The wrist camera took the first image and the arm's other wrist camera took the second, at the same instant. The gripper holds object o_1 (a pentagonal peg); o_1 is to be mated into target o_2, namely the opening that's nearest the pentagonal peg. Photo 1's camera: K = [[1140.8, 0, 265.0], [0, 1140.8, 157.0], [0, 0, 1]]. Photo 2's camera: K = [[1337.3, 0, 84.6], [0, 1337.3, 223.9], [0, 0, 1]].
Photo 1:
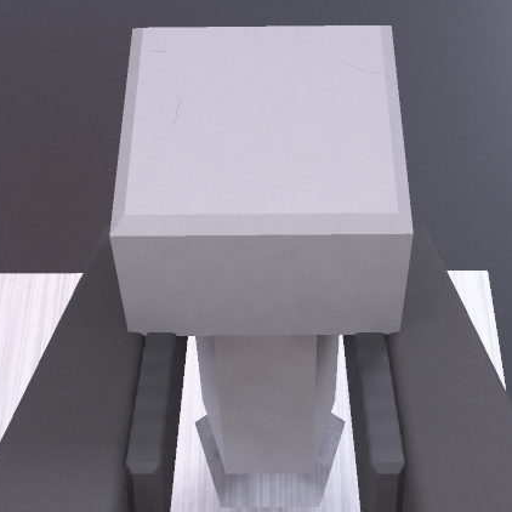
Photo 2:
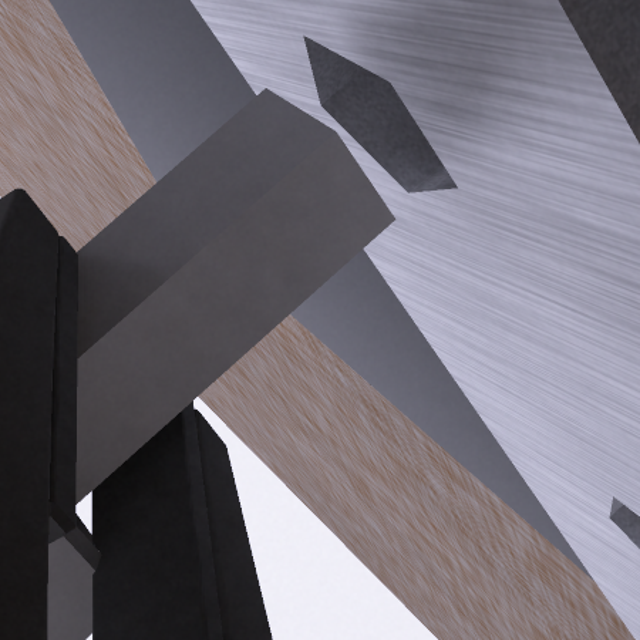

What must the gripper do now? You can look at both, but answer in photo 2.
It's lined up and straight, so slide it straight in.

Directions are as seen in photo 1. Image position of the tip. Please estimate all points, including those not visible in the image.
(268, 420)

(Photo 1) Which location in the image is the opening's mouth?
(270, 444)

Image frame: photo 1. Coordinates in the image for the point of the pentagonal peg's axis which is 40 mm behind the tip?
(262, 167)

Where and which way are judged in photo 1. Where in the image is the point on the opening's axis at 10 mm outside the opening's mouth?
(269, 398)

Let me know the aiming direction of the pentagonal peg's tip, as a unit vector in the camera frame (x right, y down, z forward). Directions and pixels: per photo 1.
[0.01, 0.65, 0.76]

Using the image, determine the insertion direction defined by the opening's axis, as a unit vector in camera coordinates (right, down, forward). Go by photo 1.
[0.01, 0.65, 0.76]

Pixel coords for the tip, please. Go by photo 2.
(327, 161)

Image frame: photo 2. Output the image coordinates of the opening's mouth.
(374, 121)

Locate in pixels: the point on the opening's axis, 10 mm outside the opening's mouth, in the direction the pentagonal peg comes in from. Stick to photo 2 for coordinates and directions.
(276, 208)

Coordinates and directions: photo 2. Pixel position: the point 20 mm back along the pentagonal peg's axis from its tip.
(127, 337)

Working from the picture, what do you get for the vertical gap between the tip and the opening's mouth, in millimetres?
5 mm

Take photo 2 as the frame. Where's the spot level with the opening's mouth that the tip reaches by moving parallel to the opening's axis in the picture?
(372, 121)

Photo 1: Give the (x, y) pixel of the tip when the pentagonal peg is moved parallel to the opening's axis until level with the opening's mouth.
(269, 440)

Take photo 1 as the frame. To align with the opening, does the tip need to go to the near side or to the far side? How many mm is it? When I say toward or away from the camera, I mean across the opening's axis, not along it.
0 mm
